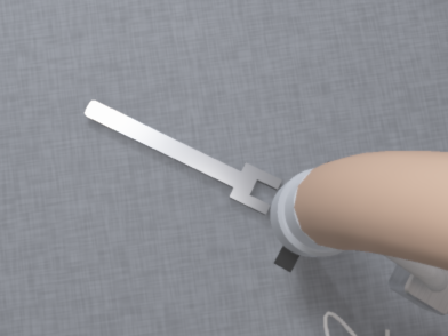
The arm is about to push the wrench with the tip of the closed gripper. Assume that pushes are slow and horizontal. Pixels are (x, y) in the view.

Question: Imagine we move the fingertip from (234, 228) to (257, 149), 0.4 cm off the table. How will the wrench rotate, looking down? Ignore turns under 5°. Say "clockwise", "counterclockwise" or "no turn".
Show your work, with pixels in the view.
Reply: In the view, it goes mostly up.
The center of mass is at (188, 156).
The push's line passes right of the center of mass.
Pushing up, right of the center of mass, turns it counterclockwise.
Answer: counterclockwise
